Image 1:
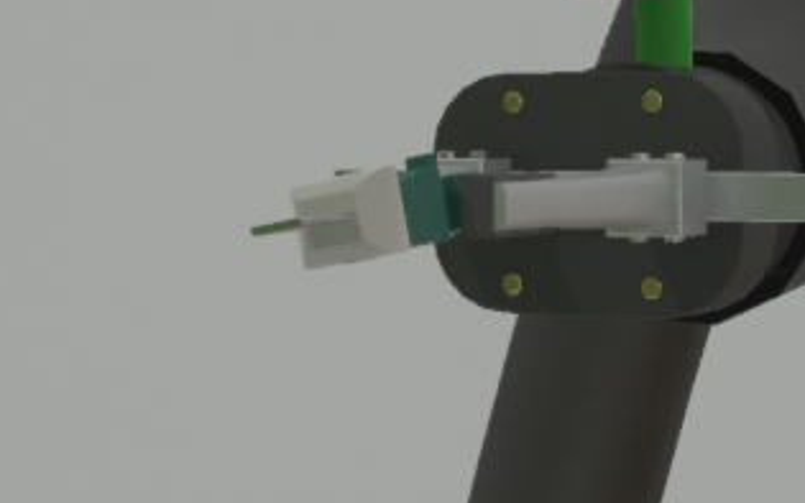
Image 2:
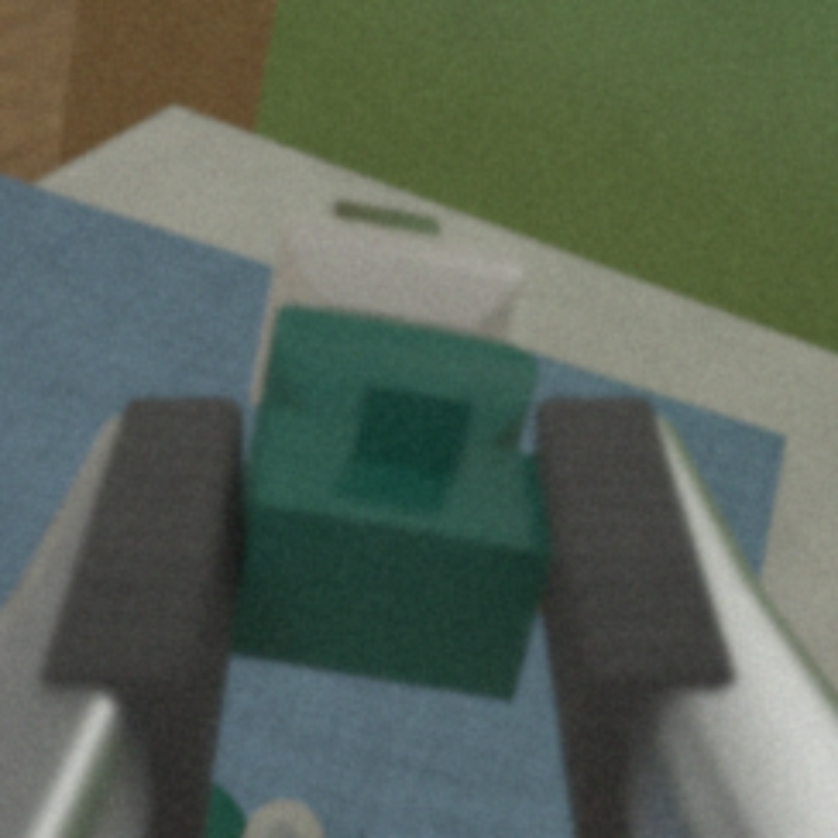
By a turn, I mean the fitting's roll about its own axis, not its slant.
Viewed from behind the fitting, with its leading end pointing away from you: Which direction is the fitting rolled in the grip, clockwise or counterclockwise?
clockwise
